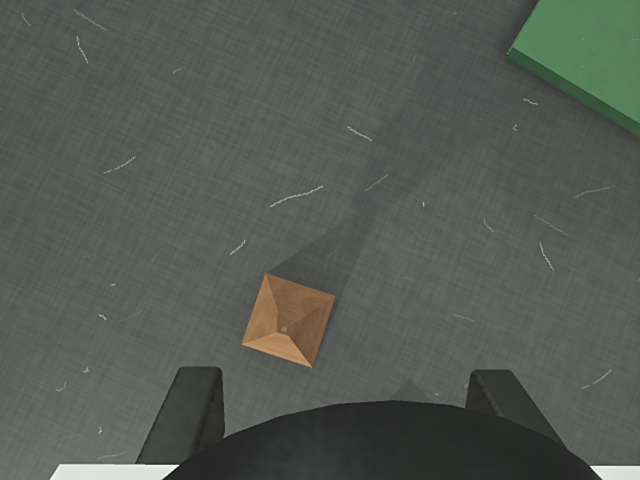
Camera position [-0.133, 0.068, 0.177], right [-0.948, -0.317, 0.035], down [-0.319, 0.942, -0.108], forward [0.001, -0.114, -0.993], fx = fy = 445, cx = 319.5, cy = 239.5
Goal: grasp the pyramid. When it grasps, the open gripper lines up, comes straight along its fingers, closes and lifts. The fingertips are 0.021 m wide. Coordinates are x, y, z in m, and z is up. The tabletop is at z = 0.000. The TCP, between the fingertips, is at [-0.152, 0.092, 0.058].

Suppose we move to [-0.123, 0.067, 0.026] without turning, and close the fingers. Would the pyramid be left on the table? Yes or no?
Yes

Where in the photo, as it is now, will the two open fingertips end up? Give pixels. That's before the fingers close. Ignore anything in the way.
[184, 274] and [368, 277]

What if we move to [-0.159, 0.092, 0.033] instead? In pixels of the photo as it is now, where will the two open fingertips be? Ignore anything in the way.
[259, 385] and [455, 387]

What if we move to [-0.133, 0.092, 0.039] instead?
[177, 361] and [382, 363]

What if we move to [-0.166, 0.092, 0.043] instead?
[280, 399] and [489, 401]

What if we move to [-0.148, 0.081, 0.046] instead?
[234, 344] and [447, 347]
